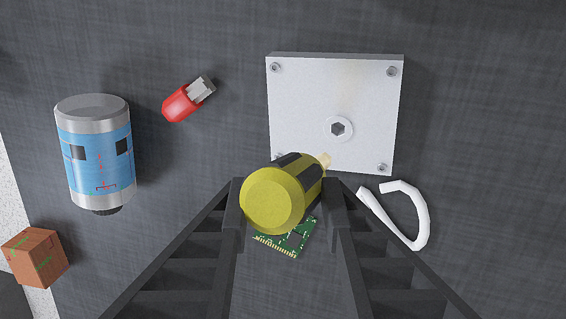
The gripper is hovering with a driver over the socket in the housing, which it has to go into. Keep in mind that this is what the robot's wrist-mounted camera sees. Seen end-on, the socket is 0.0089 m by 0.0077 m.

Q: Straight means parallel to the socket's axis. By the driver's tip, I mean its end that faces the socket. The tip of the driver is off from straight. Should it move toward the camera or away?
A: toward
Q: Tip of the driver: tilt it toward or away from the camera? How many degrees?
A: Toward, 17.8°
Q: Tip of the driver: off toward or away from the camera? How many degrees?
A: Away, 17.8°
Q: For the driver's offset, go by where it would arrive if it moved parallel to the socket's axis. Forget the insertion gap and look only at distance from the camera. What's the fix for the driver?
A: Move it toward the camera.
